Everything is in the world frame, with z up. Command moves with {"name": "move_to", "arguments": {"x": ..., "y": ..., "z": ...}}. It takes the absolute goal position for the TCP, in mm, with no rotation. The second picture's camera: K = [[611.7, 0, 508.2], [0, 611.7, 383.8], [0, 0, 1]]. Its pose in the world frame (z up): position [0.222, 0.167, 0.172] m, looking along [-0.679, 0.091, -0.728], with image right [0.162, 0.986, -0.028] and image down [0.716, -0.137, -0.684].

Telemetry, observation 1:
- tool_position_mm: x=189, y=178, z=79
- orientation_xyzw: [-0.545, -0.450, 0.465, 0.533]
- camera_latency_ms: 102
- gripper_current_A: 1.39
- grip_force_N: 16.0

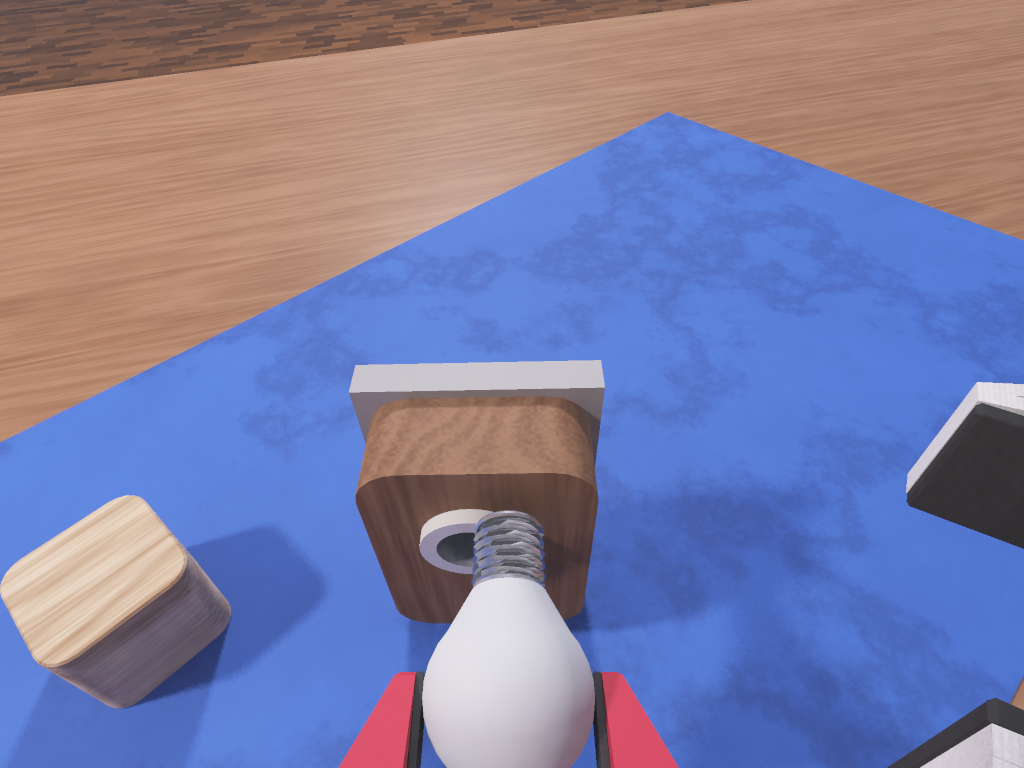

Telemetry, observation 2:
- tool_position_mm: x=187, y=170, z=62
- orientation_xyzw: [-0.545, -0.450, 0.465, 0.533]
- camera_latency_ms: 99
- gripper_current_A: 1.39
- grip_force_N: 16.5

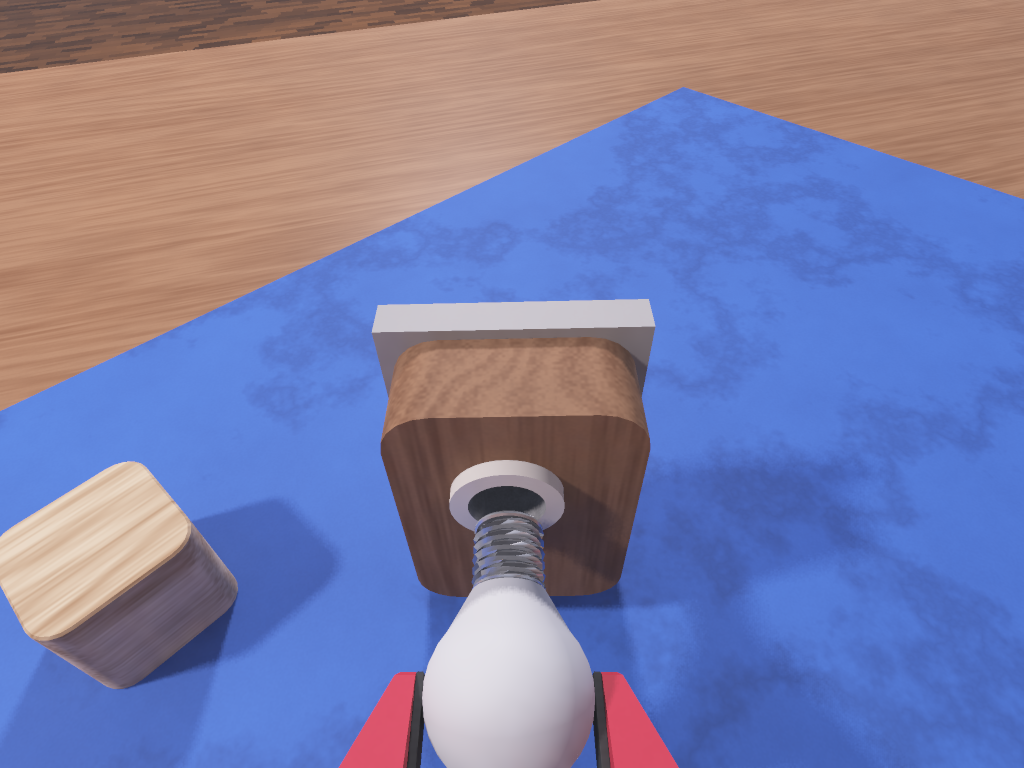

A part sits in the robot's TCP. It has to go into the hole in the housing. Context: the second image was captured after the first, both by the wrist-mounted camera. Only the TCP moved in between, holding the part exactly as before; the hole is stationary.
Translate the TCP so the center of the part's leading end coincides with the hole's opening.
{"name": "move_to", "arguments": {"x": 185, "y": 170, "z": 66}}
